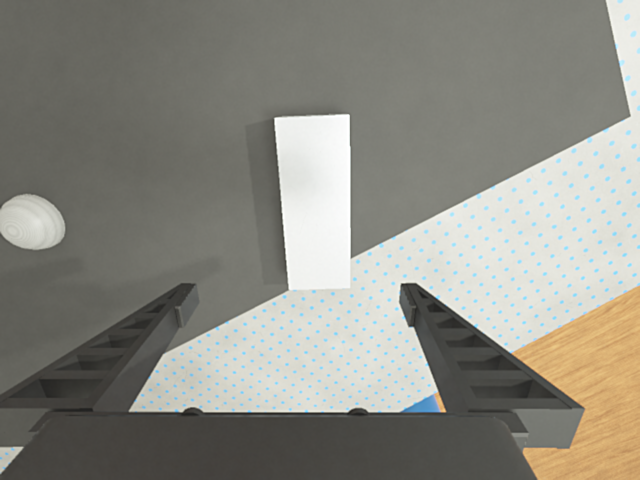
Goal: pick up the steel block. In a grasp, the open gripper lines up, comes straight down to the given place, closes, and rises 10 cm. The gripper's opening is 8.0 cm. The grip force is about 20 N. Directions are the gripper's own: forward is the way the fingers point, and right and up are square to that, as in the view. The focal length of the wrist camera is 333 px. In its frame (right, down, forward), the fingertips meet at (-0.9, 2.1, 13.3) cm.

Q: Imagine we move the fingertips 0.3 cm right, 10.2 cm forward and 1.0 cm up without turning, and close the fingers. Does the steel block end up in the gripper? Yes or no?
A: Yes

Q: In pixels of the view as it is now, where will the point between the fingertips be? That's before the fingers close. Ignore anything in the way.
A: (313, 200)

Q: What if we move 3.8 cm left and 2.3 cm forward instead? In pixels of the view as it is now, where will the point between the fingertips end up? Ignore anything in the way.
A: (220, 266)

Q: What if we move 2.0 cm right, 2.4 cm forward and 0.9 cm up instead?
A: (344, 248)
